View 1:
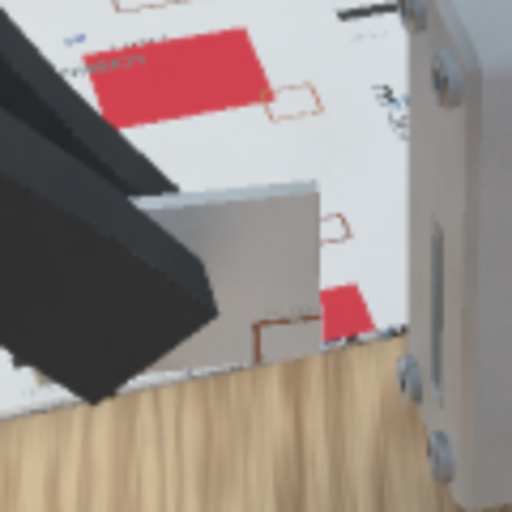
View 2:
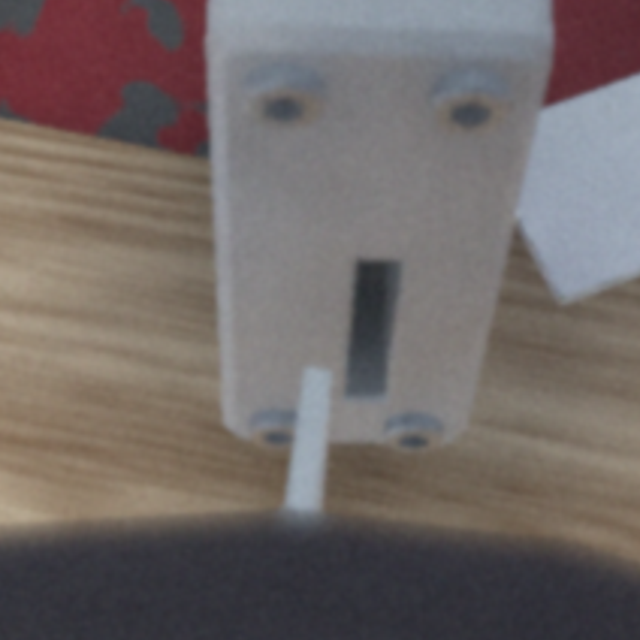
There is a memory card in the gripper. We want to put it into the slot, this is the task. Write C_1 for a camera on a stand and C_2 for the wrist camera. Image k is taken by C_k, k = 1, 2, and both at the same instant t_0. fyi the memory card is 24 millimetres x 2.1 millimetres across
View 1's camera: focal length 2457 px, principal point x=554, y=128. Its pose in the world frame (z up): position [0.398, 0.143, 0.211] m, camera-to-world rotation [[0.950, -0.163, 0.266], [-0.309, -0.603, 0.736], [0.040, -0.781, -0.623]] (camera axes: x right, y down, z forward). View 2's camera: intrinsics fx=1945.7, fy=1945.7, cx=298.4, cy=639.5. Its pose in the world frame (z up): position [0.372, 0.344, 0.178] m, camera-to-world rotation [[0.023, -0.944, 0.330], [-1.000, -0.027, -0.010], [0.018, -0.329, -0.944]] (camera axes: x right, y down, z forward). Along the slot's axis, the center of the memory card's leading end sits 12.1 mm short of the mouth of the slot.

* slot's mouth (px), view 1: x=436, y=311
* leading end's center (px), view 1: x=319, y=269
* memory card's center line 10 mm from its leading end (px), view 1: x=228, y=278
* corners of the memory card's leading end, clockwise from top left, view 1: x=316, y=179, x=319, y=192, x=322, y=354, x=319, y=341
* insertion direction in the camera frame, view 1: [0.95, -0.16, 0.27]
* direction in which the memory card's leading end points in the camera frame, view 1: [0.98, -0.09, 0.19]
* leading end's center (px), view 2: x=314, y=434
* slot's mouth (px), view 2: x=371, y=336
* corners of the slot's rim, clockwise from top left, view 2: x=356, y=261, x=403, y=262, x=384, y=401, x=343, y=400
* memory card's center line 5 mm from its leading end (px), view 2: x=307, y=488
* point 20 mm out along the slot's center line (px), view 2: x=369, y=544
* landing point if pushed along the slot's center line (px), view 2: x=317, y=306
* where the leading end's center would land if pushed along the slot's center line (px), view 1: x=425, y=249
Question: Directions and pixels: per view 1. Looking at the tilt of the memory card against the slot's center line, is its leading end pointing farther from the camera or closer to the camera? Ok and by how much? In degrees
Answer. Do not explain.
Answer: closer, 4°
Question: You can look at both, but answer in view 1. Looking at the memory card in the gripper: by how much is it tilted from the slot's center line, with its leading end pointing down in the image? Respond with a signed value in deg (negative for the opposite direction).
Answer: 4
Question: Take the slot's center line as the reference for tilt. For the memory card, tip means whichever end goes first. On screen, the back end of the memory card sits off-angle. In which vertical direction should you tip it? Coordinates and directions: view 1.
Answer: Down
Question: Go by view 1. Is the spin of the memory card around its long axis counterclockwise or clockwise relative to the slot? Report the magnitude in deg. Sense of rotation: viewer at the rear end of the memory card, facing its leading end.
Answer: 0°
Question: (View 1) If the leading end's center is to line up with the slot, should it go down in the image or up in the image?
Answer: down
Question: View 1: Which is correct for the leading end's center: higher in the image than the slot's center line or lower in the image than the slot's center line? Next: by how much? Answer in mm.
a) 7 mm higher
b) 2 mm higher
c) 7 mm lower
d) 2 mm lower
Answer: a
